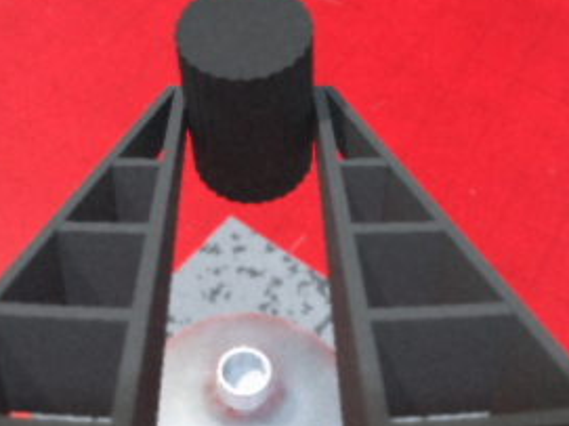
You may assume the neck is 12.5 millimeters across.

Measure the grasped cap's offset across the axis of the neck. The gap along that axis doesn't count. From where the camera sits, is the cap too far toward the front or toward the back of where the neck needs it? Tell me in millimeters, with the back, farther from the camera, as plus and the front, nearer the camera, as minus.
+4 mm
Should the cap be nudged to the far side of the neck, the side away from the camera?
No
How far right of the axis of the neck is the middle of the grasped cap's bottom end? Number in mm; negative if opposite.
2
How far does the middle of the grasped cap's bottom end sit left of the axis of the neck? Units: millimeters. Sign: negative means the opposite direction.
-2
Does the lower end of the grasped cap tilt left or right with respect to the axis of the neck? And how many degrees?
right, 3°
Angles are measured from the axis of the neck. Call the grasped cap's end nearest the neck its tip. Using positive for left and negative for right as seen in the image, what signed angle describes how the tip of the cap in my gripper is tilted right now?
-3°
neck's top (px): (243,370)
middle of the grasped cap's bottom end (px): (253,155)
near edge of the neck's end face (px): (243,395)
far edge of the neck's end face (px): (243,346)
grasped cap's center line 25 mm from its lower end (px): (244,46)
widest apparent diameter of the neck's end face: 55 px
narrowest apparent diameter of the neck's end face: 49 px
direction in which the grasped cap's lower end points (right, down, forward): [0.05, 0.72, 0.69]
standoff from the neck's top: 77 mm
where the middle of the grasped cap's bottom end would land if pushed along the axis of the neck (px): (252,353)
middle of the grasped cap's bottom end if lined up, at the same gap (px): (241,177)
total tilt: 3°
